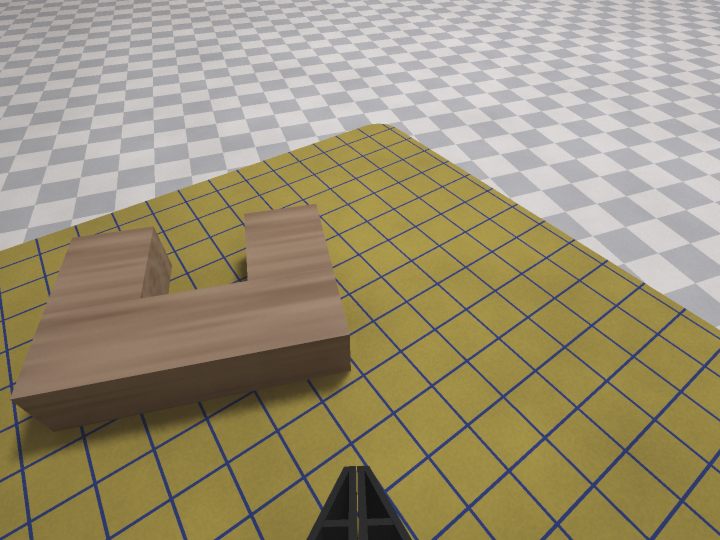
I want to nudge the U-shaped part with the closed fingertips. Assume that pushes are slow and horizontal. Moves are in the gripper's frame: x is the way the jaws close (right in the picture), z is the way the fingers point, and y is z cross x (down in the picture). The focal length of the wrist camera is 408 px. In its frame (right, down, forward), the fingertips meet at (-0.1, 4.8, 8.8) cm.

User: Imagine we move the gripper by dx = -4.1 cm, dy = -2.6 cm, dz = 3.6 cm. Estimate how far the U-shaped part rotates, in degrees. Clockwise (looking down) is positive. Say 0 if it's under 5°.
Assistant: 0

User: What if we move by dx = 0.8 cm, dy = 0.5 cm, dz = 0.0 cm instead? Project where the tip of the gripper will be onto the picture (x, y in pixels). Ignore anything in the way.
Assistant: (393, 513)

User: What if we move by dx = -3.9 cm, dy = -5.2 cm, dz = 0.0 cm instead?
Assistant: (147, 258)
